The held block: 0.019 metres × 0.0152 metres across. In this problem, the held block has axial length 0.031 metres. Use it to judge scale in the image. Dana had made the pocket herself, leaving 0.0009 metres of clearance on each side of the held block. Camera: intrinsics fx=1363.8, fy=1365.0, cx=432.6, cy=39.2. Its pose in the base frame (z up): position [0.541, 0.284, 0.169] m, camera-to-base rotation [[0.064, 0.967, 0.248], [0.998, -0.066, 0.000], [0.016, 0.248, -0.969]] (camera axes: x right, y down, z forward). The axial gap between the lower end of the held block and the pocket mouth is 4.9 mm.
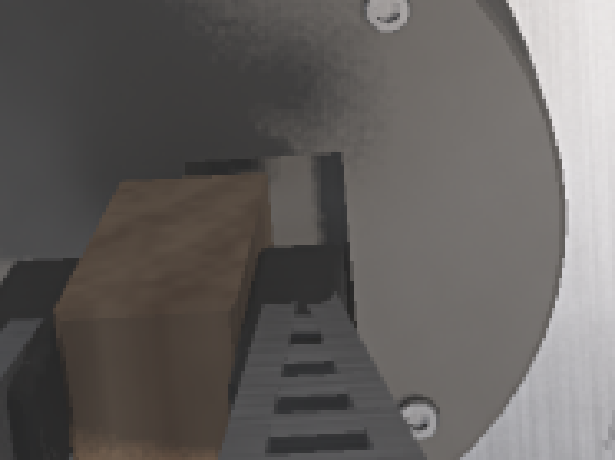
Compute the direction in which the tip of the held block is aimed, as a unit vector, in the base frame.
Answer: [-0.02, -0.01, -1.00]
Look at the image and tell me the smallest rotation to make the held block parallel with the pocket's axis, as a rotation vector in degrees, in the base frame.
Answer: [1, -1, 0]
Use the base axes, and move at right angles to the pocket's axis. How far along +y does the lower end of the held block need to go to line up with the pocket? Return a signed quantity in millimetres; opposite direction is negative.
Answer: 6.7
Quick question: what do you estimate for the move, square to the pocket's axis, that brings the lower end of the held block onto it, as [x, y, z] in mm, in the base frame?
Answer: [1.2, 6.7, 0.0]
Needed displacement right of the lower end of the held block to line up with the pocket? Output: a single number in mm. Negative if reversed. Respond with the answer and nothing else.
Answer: 6.7
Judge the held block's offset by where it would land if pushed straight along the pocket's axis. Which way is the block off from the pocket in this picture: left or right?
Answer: left
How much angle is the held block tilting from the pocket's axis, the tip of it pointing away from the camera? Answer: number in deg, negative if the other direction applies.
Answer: -1
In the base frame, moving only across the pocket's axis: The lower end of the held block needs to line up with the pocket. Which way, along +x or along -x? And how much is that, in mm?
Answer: +x, 1.2 mm
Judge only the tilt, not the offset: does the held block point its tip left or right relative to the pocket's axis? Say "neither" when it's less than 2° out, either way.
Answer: neither
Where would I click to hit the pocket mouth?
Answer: (272, 247)
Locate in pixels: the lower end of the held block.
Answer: (203, 258)
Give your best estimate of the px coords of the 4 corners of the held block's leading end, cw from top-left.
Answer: (128, 184), (262, 176), (276, 330), (146, 338)
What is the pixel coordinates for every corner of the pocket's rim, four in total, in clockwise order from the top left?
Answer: (184, 162), (342, 152), (357, 328), (204, 338)
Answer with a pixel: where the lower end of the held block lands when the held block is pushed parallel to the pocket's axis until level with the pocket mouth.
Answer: (210, 240)
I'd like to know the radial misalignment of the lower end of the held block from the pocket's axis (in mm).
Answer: 6.8 mm
